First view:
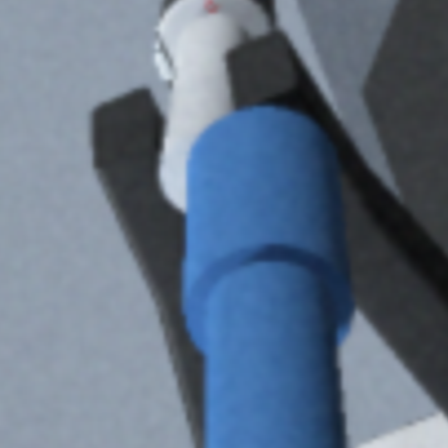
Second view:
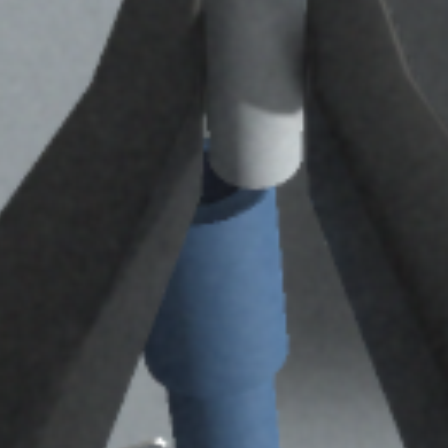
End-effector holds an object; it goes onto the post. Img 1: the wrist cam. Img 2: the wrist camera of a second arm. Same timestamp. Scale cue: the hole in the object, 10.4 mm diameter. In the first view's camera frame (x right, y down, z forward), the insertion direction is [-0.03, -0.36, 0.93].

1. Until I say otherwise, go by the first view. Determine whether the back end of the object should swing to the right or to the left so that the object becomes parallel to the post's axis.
left
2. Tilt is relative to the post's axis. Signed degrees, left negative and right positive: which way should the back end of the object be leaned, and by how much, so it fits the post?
-2°
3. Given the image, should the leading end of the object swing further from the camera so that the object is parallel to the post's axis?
yes
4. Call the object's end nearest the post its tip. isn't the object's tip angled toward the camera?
yes
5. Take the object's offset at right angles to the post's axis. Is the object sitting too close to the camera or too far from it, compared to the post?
Too close
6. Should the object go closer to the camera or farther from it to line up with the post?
Farther
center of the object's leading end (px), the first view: [262, 170]
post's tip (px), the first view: [204, 174]
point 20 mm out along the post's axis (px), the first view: [199, 244]
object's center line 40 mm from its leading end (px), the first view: [275, 421]
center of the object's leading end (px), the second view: [195, 177]
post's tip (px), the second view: [255, 154]
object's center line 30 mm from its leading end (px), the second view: [219, 385]
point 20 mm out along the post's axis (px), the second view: [255, 271]
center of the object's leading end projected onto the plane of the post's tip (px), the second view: [195, 163]
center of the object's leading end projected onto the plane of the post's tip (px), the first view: [262, 162]
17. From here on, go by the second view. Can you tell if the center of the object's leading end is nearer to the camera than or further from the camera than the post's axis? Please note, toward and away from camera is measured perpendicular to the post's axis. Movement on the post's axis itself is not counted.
nearer
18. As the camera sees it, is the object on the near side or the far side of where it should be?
the near side
